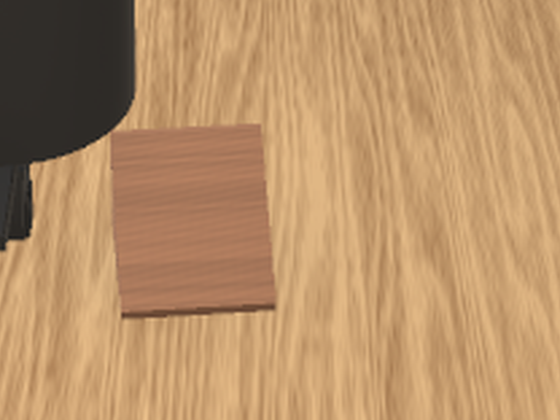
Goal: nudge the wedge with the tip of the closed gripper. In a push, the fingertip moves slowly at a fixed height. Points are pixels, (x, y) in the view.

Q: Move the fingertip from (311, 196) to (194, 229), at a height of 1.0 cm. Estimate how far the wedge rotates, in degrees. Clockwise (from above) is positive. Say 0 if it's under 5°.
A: 0
